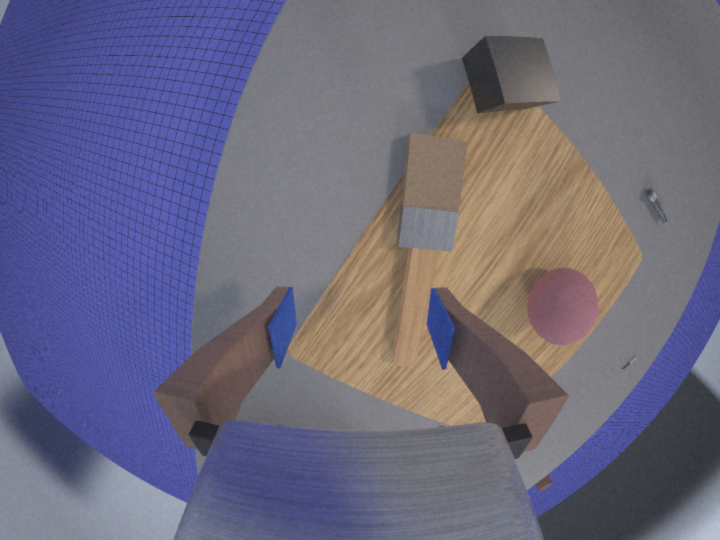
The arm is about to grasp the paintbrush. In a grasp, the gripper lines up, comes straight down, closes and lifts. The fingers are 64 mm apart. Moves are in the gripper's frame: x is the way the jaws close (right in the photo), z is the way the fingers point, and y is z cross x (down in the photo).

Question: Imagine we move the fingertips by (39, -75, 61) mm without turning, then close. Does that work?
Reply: Yes

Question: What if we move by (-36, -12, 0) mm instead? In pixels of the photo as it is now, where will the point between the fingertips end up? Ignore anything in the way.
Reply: (284, 283)

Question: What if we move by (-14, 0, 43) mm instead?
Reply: (339, 272)

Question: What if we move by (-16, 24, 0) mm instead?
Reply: (329, 346)

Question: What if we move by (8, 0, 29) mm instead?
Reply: (376, 281)
